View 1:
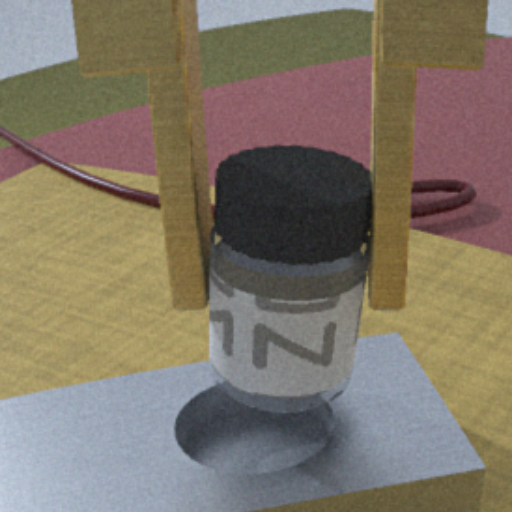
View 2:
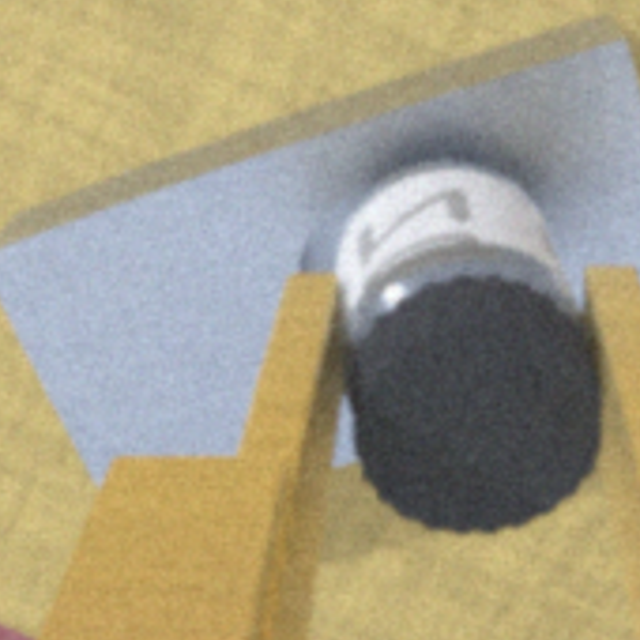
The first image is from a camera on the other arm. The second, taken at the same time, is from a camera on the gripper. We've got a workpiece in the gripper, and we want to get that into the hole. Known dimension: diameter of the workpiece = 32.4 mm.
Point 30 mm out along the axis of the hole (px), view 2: (403, 372)
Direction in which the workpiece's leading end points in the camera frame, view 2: [-0.13, -0.50, 0.86]
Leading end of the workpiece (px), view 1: (280, 372)
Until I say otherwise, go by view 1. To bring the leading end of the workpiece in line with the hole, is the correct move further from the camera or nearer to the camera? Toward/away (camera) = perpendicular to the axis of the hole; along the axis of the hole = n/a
Nearer
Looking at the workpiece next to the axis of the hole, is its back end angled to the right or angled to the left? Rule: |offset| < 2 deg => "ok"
Right
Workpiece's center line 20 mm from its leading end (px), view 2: (456, 317)
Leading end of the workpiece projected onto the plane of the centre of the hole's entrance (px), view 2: (442, 235)
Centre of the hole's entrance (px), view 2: (409, 285)
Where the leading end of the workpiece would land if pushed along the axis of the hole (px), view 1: (281, 399)
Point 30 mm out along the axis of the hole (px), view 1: (245, 305)
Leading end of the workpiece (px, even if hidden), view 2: (442, 254)
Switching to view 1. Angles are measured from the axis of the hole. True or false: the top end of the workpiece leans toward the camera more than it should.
True
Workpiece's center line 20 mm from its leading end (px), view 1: (286, 298)
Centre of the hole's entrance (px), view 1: (254, 421)
